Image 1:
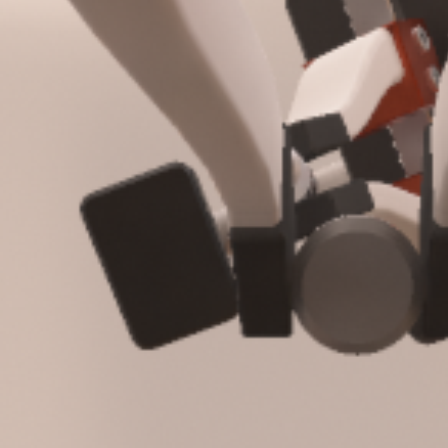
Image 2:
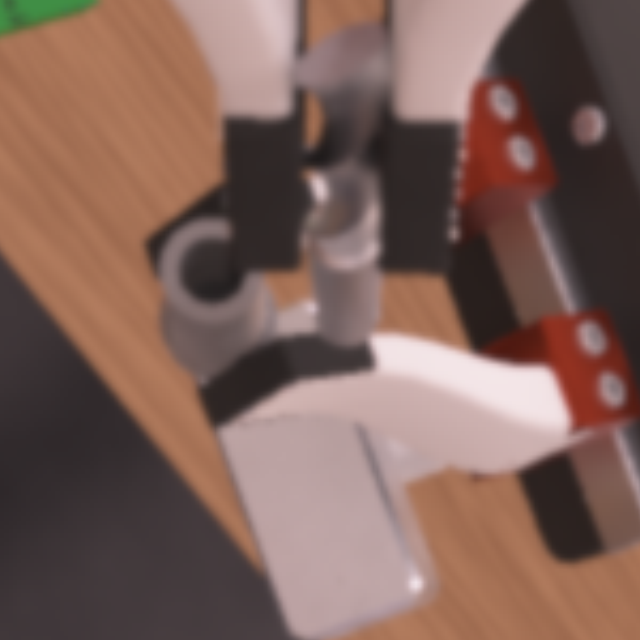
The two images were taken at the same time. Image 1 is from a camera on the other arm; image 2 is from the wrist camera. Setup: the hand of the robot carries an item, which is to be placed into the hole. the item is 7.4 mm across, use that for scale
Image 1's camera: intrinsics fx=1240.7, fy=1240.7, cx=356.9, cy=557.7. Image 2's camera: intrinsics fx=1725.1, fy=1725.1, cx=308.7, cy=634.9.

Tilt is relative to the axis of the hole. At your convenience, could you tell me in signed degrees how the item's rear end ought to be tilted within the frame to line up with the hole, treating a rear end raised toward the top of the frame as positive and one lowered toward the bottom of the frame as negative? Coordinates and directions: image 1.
+3°
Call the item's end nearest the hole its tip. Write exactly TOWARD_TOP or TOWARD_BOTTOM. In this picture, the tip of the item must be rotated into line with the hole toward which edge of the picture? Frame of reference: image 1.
TOWARD_BOTTOM
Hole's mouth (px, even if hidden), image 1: (357, 268)
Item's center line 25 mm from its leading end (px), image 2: (345, 254)
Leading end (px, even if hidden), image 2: (346, 316)
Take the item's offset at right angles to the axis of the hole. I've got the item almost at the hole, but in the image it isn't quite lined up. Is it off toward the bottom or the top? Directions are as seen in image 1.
top
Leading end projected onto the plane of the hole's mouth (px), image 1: (269, 168)
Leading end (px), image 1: (271, 168)
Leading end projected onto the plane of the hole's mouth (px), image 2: (345, 323)
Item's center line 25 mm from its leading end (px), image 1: (283, 176)
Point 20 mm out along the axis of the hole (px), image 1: (357, 257)
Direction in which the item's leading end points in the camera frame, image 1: [-0.01, 0.26, -0.97]
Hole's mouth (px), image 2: (212, 270)
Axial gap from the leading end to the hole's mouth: 3.4 mm
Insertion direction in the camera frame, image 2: [-0.02, 0.07, 1.00]
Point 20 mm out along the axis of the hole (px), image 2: (205, 216)
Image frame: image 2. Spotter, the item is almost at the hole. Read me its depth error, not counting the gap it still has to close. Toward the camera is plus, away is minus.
+6.0 mm
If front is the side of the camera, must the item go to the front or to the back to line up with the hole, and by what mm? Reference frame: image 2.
To the back, 6.0 mm.
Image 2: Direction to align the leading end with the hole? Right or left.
Left
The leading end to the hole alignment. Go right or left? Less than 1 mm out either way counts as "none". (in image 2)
Left
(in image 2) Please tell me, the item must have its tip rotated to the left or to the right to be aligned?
To the left.
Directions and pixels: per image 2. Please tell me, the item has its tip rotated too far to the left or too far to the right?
Too far to the right.
